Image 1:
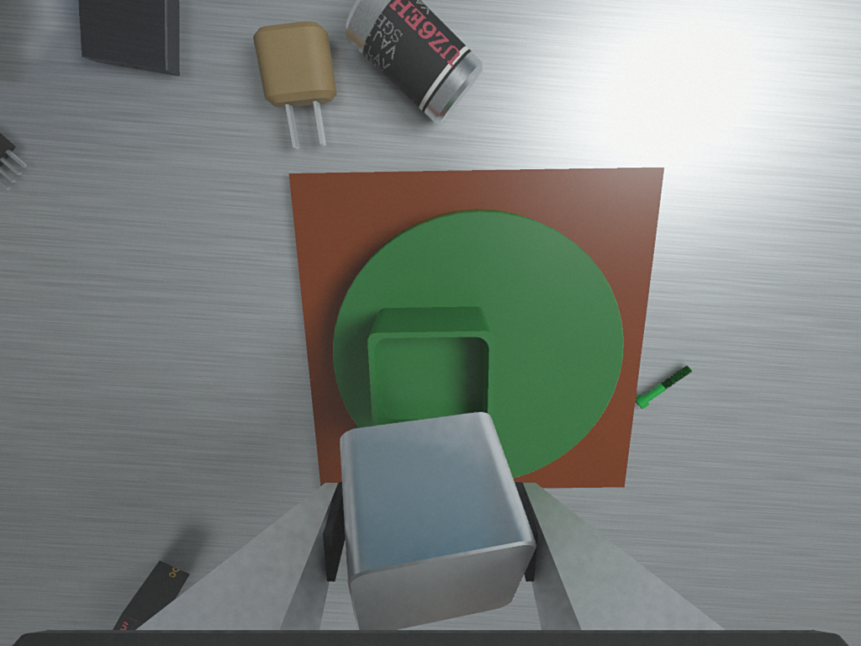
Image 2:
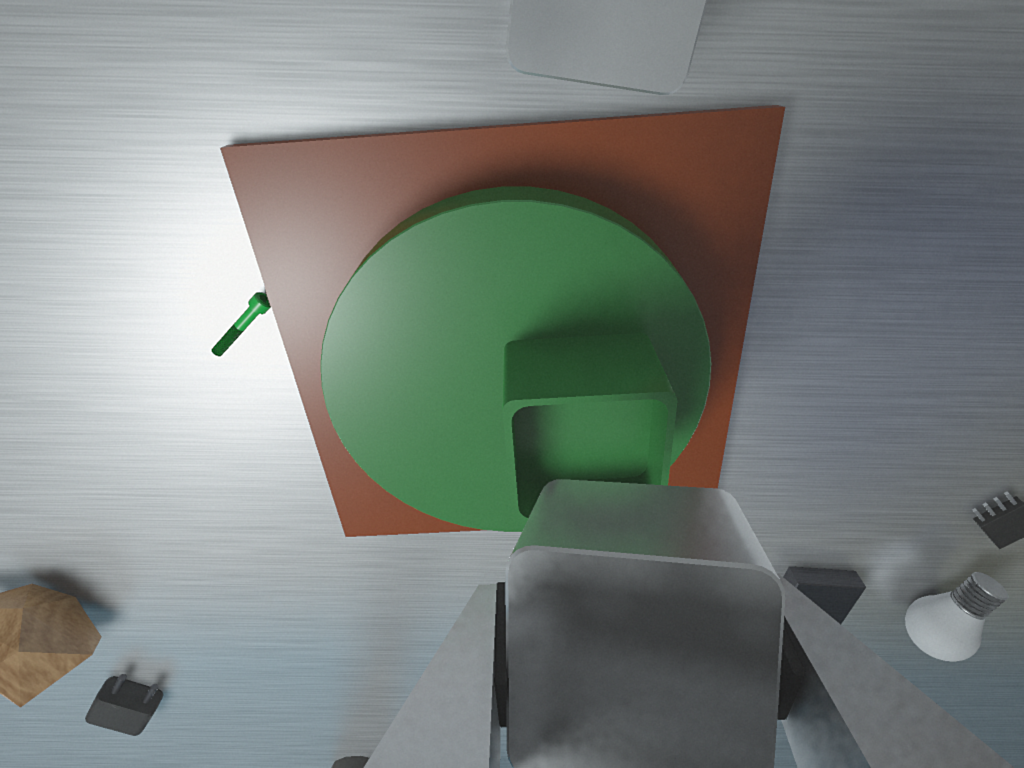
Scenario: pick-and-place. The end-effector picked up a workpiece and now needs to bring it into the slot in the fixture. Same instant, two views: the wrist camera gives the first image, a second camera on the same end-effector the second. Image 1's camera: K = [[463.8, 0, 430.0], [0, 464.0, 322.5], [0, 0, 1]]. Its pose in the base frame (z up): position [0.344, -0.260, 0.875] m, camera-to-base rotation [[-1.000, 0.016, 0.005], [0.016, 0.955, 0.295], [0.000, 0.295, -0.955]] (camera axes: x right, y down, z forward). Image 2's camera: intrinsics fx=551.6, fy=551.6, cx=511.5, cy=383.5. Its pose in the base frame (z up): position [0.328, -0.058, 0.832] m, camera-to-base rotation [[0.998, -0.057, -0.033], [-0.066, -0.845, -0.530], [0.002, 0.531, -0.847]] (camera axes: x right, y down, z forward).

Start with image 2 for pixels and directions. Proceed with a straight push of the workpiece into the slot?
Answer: Not yet. Tilt the workpiece's back end 6° right and 26° away from the camera, pivoting on its leading end. Shift the workpiece 6.0 mm left and 2.6 mm away from the camera. Then slide it straight in.
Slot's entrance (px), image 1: (432, 390)
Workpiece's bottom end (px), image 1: (416, 461)
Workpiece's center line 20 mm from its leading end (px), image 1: (427, 520)
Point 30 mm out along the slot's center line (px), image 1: (432, 426)
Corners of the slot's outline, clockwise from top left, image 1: (373, 338), (489, 336), (487, 439), (378, 440)
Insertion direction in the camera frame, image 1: [0.00, -0.30, 0.96]
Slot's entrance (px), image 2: (588, 463)
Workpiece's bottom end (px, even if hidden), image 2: (634, 574)
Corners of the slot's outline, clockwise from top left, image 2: (510, 407), (669, 398), (657, 513), (519, 520)
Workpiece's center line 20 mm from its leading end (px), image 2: (634, 619)
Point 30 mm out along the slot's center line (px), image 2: (602, 535)
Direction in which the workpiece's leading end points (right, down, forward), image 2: [0.21, -0.13, 0.97]
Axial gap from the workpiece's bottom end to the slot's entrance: 46.1 mm
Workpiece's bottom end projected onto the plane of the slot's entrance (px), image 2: (606, 454)
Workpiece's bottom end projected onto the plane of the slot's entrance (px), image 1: (419, 398)
